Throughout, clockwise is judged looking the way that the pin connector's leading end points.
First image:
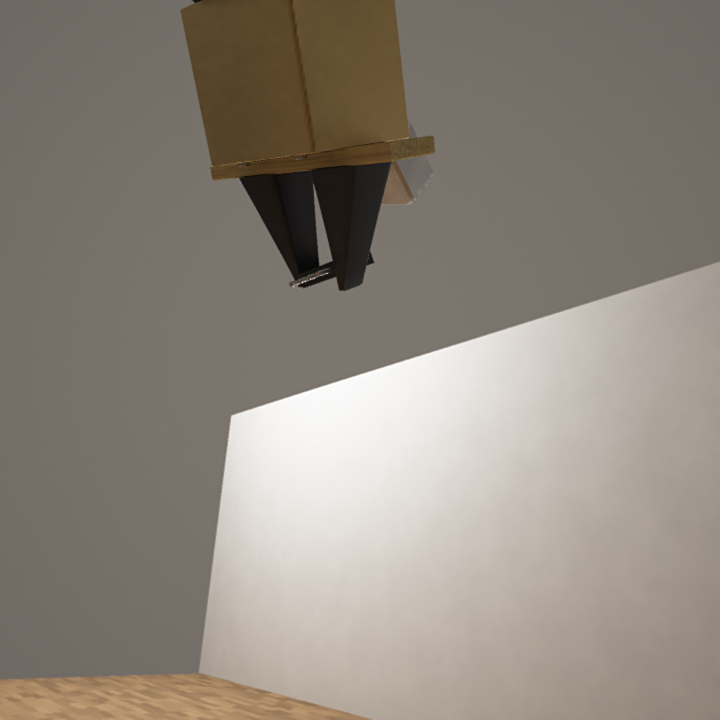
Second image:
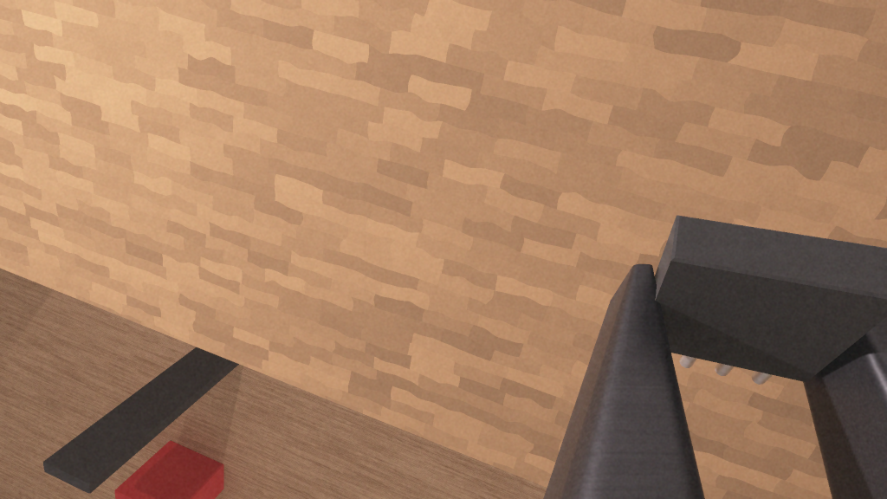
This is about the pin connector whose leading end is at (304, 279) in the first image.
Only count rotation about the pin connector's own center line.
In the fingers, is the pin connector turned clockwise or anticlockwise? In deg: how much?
clockwise, 16°

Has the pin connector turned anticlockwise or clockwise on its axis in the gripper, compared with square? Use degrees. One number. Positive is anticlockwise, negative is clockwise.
-16

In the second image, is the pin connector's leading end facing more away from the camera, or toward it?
away
